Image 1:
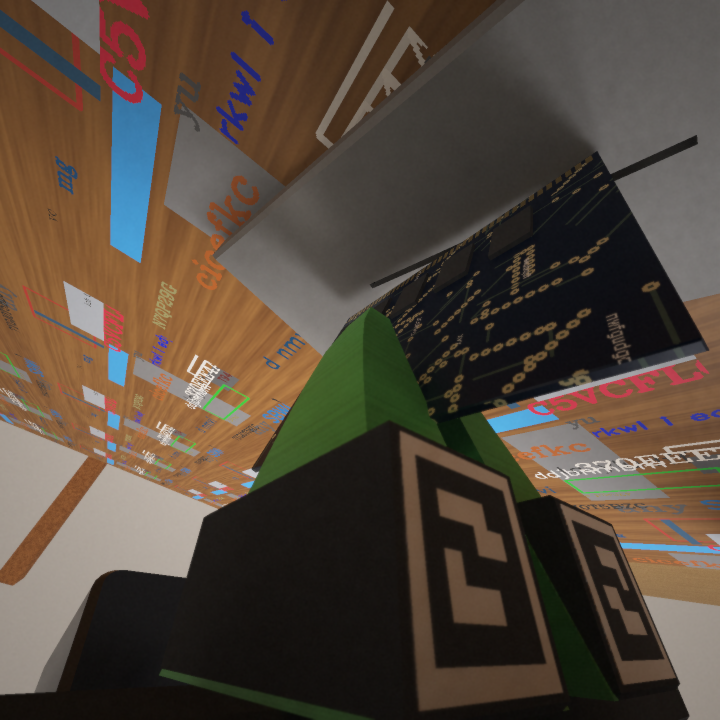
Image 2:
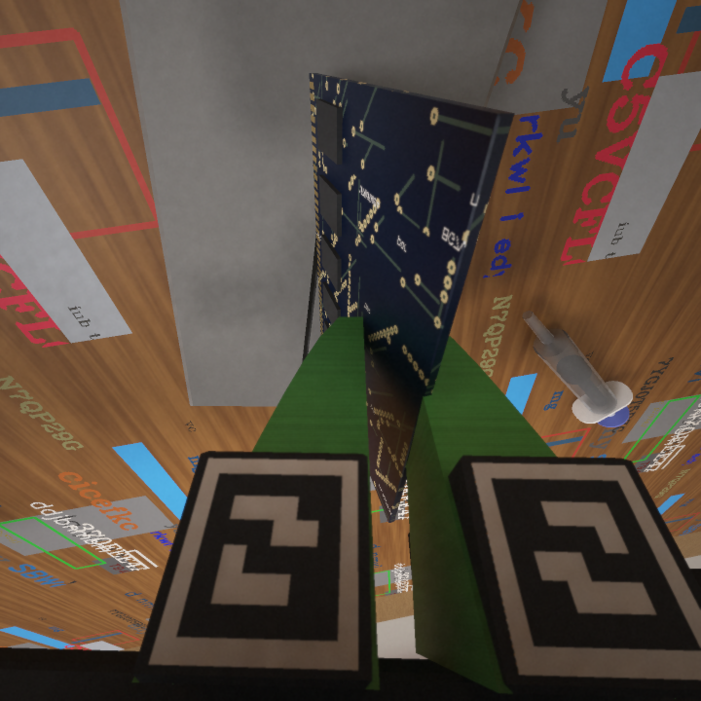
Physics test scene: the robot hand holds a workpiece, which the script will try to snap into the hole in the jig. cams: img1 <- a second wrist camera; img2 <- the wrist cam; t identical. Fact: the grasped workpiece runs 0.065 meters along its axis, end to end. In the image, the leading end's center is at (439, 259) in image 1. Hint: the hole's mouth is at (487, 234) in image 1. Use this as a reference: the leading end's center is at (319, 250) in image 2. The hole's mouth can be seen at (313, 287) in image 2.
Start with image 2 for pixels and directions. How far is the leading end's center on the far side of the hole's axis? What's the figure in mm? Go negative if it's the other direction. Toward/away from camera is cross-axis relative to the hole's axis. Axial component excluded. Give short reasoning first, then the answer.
Image 2: leading end at (319, 250), hole at (313, 287)
Image 1: leading end at (439, 259), hole at (487, 234)
Let g be the gap along the axis, d the offset away from image 2's camera, and s the offset to the right in image 2
s ≈ 3.8 mm
In image 2 it looks -10.5 mm out along the axis: 0.47 g + 0.88 d - 0.03 s = -10.5
In image 1 it looks 6.7 mm out along the axis: 0.53 g - 0.57 d - 0.63 s = 6.7
Solving: g = 2.8 mm, d = -13.3 mm
So: -13.3

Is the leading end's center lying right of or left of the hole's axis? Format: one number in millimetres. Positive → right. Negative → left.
3.8

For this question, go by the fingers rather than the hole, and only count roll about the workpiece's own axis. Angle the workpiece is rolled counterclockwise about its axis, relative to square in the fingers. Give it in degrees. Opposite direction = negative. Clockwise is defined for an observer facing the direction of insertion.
-1

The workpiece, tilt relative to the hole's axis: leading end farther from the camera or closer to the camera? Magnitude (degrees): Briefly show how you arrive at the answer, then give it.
Leading end at (319, 250)
50 mm back along its center line: (384, 361)
If it were straight, that would be at (340, 355)
The difference has a component of 16.0 px farther from the camera
At about 4.02 px/mm, that's 16.0 / 4.02 = 4.0 mm
Its tail end leans asin(4.0 / 50) = 5° that way, so its leading end points closer to the camera
So: closer, 5°

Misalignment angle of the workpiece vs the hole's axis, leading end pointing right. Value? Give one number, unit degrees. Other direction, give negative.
-9

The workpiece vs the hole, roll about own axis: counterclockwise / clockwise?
counterclockwise

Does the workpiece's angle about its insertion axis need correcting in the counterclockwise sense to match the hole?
No.

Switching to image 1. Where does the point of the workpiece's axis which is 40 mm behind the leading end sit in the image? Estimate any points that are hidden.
(404, 344)

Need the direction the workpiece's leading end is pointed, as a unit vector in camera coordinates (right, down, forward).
[0.35, -0.65, 0.68]

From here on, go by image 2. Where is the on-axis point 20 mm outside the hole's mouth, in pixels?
(317, 320)

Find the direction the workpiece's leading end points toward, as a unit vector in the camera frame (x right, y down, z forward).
[-0.31, -0.64, 0.70]

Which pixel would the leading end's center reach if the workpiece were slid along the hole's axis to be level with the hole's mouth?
(318, 247)

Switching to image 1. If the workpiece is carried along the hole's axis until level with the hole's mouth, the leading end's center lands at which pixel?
(441, 254)

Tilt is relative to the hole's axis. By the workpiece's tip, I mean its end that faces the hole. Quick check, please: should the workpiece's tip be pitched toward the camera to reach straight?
Yes

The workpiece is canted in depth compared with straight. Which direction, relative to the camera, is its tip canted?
Away from the camera
